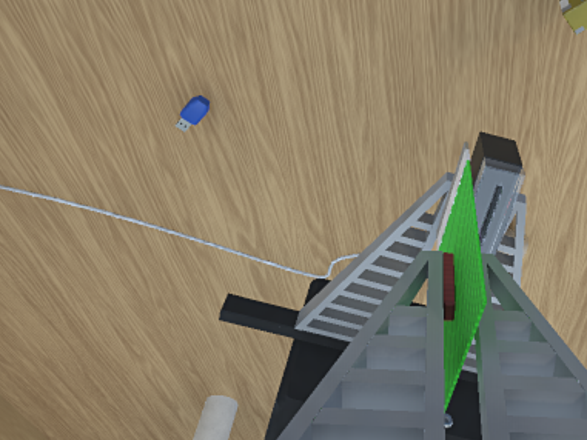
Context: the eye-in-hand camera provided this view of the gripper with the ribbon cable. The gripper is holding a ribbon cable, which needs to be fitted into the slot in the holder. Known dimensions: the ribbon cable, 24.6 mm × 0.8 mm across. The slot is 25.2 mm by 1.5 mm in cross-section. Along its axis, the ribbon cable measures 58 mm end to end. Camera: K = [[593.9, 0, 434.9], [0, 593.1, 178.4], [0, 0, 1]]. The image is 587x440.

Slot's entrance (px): [484, 228]
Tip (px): [451, 188]
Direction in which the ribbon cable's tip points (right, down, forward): [0.00, -0.45, 0.89]
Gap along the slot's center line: 8 mm
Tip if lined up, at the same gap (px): [487, 244]
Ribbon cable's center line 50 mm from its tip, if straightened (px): [458, 331]
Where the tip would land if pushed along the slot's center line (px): [451, 173]
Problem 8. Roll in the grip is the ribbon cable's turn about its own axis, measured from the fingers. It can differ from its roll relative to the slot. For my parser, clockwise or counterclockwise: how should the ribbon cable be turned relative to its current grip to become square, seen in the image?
counterclockwise
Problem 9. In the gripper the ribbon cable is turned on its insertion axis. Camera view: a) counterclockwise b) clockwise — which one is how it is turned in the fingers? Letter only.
b
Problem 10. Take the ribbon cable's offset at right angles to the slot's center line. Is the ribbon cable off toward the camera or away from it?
toward
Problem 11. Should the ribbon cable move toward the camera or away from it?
away
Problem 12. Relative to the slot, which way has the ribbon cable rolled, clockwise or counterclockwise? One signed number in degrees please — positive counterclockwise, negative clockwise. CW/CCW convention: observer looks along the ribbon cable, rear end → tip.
+1
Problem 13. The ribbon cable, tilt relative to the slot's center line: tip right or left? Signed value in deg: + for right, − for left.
0
